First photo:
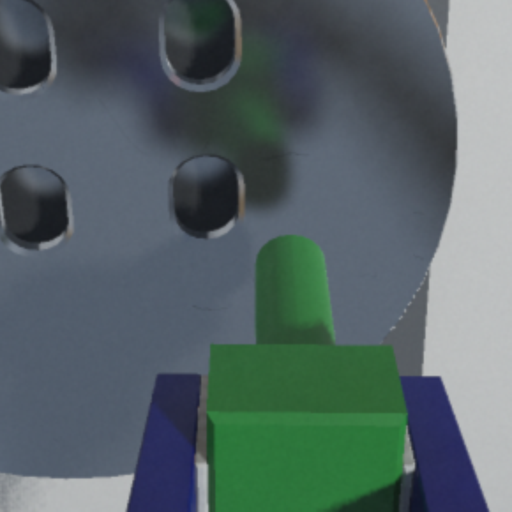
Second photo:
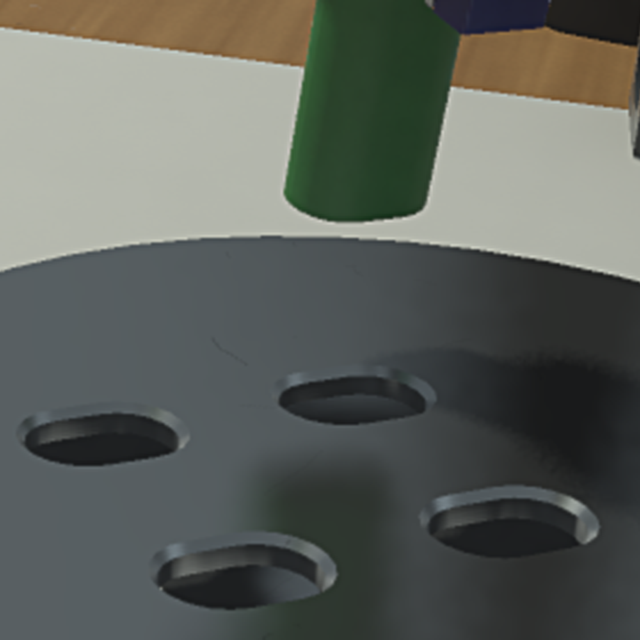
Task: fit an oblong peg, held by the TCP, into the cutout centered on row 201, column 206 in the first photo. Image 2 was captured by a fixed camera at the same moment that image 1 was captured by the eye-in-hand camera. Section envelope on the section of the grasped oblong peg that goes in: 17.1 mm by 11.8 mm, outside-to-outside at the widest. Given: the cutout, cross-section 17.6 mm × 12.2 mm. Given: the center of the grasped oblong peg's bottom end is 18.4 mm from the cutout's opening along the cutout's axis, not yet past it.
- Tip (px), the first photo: (290, 277)
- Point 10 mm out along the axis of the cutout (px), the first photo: (210, 229)
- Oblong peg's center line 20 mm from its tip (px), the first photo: (295, 354)
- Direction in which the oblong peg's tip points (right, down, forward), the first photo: [0.02, -0.39, 0.92]
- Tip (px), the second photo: (355, 196)
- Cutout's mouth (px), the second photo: (353, 394)
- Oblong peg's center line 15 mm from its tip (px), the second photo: (377, 76)
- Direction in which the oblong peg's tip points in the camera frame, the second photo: [-0.10, 0.82, 0.56]
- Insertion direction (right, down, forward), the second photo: [-0.06, 0.87, 0.48]
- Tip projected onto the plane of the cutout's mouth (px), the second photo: (337, 342)
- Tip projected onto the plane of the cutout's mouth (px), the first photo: (276, 221)
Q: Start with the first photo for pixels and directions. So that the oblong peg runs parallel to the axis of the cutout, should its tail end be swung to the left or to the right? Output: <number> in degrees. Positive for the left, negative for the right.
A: -6
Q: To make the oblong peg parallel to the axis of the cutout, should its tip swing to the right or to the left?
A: Left
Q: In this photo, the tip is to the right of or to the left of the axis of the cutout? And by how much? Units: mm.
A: 12.0 mm right
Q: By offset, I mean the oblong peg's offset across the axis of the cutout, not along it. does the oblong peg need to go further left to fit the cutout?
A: yes
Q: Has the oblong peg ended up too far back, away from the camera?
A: Yes
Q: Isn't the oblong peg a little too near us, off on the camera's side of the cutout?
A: No
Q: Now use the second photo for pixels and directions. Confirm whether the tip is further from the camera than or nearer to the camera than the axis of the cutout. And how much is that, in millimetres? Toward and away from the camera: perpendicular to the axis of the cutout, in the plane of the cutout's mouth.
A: 13.7 mm further
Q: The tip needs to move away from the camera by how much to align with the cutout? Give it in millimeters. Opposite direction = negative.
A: -13.7
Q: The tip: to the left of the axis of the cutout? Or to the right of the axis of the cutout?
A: Left
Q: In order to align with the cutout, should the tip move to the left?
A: No
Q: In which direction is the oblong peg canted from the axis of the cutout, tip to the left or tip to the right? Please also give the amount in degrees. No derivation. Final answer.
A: 3 deg left
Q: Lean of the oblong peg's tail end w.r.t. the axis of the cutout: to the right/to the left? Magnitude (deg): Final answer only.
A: 3 deg right
